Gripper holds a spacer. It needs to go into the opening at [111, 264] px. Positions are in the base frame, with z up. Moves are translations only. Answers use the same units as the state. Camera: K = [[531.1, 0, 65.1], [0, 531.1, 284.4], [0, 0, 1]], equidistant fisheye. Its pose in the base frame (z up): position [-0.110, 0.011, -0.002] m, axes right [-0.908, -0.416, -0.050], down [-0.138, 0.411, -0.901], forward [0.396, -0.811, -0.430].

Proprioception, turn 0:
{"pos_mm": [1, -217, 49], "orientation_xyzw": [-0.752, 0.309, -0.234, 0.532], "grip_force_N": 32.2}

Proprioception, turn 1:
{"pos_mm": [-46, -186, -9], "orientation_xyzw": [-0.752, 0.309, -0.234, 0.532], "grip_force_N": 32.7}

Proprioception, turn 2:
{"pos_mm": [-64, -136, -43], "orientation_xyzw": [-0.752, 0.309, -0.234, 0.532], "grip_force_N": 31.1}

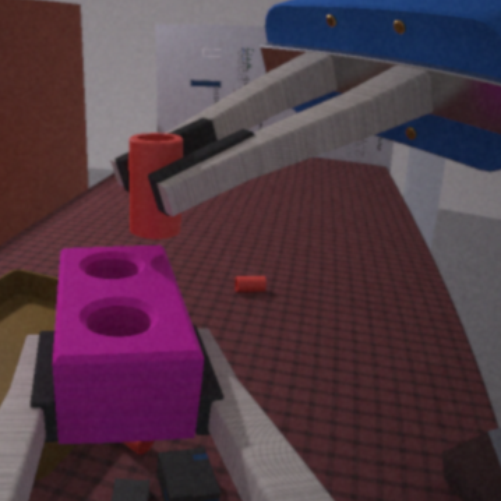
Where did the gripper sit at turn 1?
[-46, -186, -9]

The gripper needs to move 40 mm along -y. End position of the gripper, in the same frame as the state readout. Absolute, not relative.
[-64, -176, -43]
